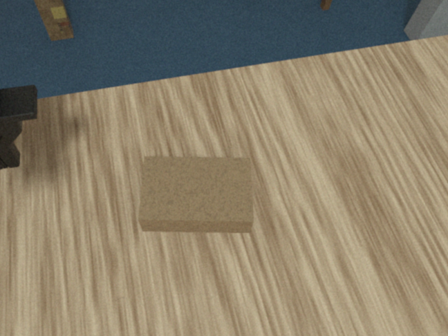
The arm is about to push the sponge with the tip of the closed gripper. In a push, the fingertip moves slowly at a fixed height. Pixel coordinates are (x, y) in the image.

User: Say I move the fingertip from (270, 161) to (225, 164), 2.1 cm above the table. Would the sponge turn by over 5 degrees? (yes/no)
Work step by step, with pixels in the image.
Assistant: In the image, it goes mostly left.
The center of mass is at (196, 194).
The push's line passes above the center of mass.
Pushing left, above the center of mass, turns it counterclockwise.
Answer: yes
